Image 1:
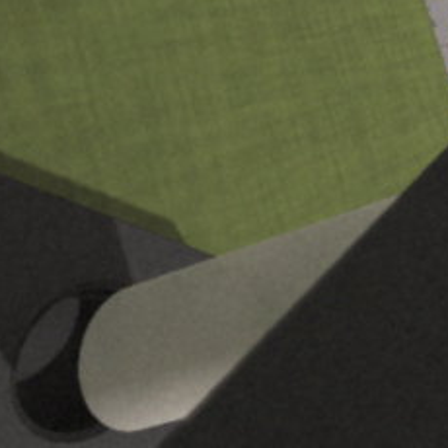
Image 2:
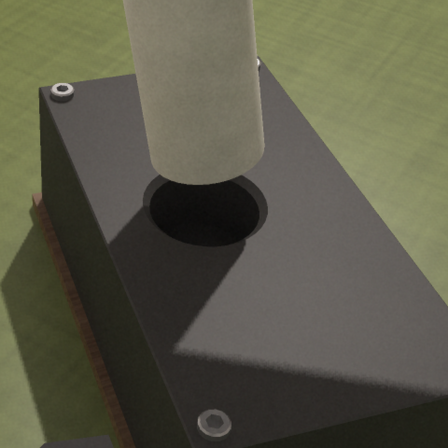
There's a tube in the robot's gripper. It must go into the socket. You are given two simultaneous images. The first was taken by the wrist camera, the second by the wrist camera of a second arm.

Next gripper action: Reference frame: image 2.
Swing the tube's rear end 12 degrees right and 3 degrees toward the camera, pivoting on its tip. Move the tube 1.1 mm right and 2.1 mm toward the camera. Then guide it straight in.
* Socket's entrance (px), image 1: [91, 356]
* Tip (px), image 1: [140, 354]
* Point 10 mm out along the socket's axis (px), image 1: [117, 353]
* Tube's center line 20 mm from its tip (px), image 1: [215, 331]
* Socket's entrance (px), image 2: [205, 203]
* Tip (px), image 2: [207, 151]
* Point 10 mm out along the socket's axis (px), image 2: [209, 171]
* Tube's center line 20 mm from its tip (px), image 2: [197, 76]
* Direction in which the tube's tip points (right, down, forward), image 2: [0.17, 0.77, 0.62]
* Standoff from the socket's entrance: 14.4 mm
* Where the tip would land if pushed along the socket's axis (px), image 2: [201, 197]
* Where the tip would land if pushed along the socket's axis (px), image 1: [101, 358]

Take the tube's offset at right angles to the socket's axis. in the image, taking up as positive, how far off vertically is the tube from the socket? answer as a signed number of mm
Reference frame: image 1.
-0.6 mm

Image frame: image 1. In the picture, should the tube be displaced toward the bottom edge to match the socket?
No
